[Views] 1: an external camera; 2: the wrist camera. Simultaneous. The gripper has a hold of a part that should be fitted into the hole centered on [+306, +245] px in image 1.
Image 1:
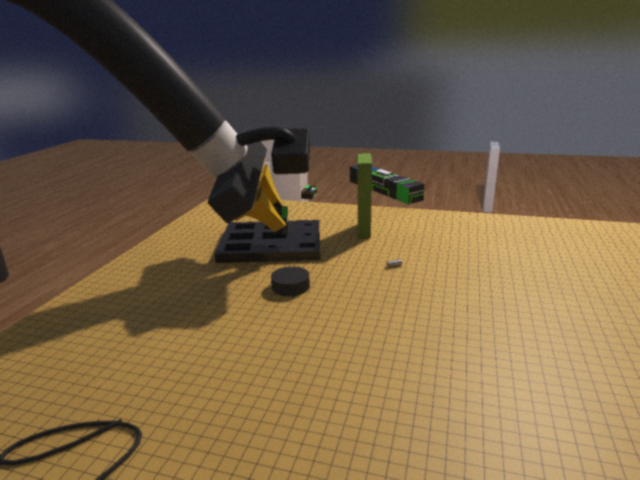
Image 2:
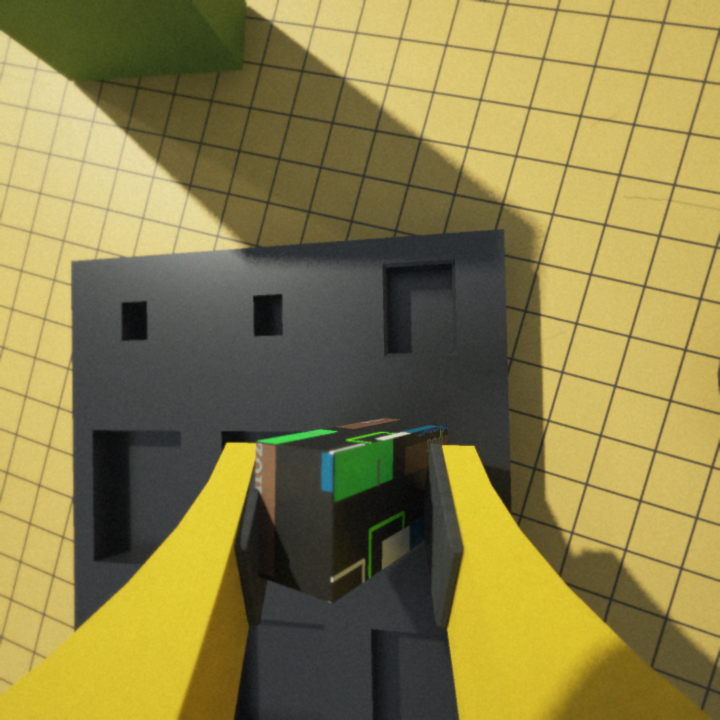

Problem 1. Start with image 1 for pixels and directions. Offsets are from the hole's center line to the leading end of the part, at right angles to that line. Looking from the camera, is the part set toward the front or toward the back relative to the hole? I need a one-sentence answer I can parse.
It is set toward the back.

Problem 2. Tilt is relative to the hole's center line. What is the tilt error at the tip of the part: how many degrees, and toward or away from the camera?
22° toward the camera

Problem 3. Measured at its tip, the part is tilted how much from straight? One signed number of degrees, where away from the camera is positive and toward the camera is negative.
-22°

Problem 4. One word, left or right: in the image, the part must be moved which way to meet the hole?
right

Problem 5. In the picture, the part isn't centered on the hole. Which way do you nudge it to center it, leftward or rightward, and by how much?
Rightward, 31 mm

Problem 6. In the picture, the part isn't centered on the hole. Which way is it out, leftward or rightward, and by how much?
Leftward, 31 mm

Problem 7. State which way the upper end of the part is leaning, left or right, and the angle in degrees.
Right, 2 degrees
